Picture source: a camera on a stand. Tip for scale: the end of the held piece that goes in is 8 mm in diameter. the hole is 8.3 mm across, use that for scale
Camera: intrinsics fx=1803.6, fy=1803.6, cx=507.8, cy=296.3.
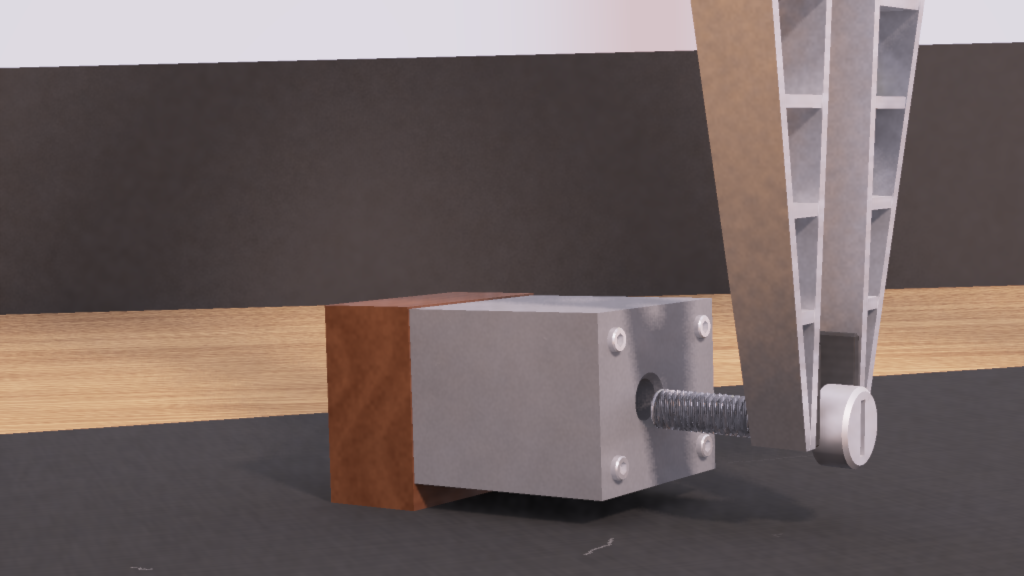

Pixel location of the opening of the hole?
(649,399)

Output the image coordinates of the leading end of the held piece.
(659,408)

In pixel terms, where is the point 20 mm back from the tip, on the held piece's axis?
(751,417)

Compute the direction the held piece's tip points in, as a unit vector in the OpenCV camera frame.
[-0.83, -0.05, 0.56]

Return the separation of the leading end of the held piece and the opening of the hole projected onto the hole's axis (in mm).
2

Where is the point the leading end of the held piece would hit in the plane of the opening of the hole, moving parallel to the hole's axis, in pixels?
(651,408)

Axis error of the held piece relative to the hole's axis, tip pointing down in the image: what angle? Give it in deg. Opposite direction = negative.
-2

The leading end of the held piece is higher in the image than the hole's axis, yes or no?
No

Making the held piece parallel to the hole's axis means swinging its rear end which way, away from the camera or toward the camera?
Toward

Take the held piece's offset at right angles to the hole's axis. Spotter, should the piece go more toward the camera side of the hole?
Yes

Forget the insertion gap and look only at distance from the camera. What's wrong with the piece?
Too far from the camera.

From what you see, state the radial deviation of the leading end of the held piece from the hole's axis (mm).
2
